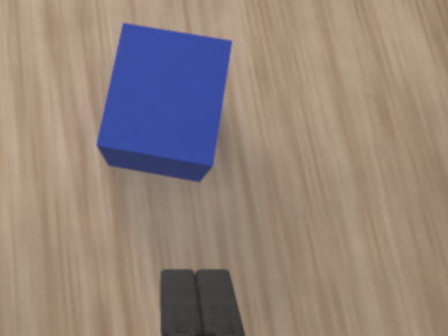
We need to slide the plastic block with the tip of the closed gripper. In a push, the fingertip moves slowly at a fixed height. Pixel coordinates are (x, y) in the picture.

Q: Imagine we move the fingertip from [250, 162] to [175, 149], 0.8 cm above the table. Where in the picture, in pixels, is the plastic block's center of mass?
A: [164, 109]

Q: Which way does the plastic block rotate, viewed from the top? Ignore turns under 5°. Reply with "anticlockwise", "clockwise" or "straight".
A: clockwise
